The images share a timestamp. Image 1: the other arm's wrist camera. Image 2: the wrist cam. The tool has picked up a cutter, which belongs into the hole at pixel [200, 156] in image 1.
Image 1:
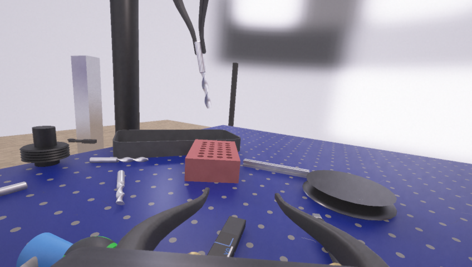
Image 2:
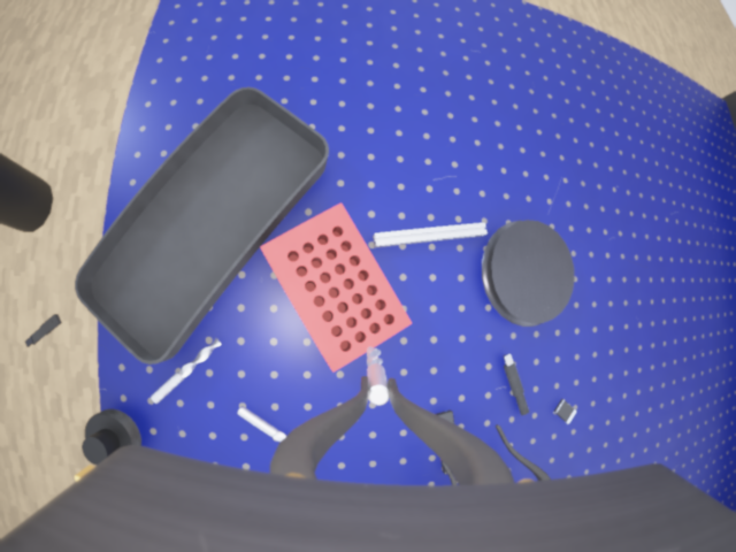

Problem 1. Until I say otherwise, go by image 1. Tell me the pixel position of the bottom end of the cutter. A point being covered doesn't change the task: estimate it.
[208, 108]

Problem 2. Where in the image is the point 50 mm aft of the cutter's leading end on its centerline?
[202, 66]

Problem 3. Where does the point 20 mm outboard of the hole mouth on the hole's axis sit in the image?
[201, 141]

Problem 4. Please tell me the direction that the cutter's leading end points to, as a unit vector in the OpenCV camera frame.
[0.13, 0.96, 0.23]

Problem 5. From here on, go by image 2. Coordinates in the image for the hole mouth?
[345, 346]

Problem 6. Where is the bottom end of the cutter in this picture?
[373, 351]

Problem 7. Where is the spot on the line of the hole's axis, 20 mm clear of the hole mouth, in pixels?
[349, 348]

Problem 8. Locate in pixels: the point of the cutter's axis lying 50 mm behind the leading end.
[376, 375]

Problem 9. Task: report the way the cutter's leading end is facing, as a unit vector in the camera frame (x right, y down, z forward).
[-0.01, -0.02, 1.00]

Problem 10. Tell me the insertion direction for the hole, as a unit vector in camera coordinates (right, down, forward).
[-0.18, 0.12, 0.98]

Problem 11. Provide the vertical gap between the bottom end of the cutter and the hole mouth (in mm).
64 mm

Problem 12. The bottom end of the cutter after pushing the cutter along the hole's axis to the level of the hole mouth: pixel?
[356, 343]

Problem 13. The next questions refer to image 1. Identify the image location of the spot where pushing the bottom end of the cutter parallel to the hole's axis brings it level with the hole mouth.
[206, 157]

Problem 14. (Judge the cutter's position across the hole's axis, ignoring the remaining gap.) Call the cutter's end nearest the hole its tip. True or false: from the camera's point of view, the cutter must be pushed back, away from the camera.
True

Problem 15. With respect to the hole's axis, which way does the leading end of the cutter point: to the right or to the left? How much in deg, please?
right, 12°

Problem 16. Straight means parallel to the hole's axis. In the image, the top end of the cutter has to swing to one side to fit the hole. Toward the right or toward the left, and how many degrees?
Toward the right, 12°

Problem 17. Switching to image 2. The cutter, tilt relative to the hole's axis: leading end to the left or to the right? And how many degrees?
right, 10°

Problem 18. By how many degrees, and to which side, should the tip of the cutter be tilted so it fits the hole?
10° to the left

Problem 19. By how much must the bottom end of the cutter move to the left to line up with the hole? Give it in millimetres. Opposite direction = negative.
8

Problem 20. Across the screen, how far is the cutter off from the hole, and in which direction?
8 mm to the right
